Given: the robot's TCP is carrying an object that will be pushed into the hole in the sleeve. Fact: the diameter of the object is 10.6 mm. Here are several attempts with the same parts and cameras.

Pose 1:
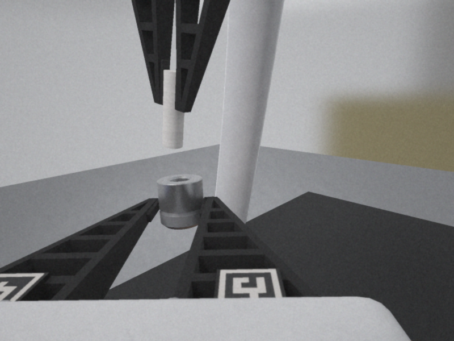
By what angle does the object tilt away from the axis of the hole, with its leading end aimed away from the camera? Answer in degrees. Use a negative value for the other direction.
13
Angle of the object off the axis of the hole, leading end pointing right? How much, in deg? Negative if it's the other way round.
-6
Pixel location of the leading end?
(172, 145)
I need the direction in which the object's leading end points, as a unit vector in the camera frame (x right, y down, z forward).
[-0.11, 0.92, 0.39]

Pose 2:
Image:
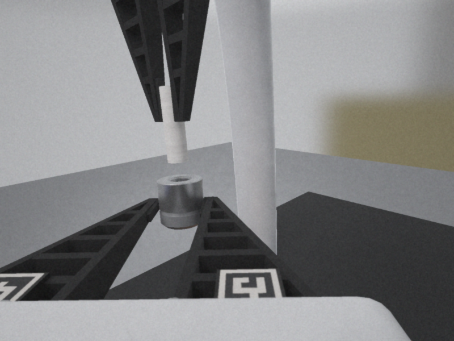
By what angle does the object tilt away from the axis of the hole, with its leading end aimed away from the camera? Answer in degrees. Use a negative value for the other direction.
1
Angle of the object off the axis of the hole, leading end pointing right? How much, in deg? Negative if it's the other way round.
2
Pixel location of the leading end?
(178, 161)
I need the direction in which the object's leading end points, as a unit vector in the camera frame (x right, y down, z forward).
[0.07, 0.97, 0.22]
